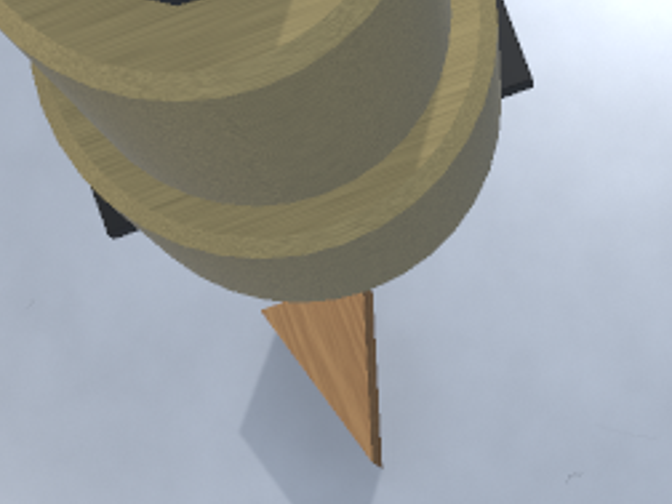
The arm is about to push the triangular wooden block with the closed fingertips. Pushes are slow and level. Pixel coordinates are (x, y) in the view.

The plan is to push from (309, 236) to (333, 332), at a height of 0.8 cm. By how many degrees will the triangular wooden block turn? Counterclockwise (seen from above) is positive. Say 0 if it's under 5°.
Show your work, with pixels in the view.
In the view, it goes mostly down.
The center of mass is at (338, 355). Projected to the push's height, it's at (341, 360).
The push's line passes through the center of mass.
Pushing down, through the center of mass, slides it with almost no turn.
Answer: 0
